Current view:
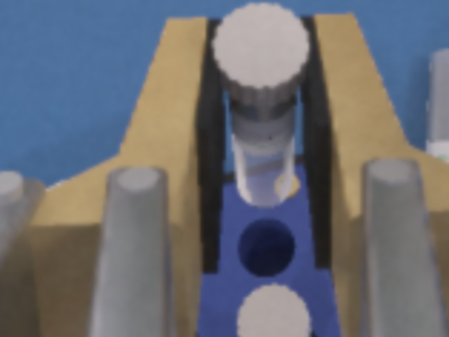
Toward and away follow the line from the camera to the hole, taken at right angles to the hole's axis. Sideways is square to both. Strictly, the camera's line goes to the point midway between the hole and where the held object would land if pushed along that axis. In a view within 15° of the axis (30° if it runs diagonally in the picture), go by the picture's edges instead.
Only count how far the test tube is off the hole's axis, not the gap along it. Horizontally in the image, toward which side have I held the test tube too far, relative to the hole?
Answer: The right.
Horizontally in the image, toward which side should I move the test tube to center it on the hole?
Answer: The left.
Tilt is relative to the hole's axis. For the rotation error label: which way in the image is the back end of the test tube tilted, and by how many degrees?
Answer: Right, 6°
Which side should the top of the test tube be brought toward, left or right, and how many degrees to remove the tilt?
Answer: Left, 6°
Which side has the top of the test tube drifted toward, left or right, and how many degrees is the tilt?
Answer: Right, 6°
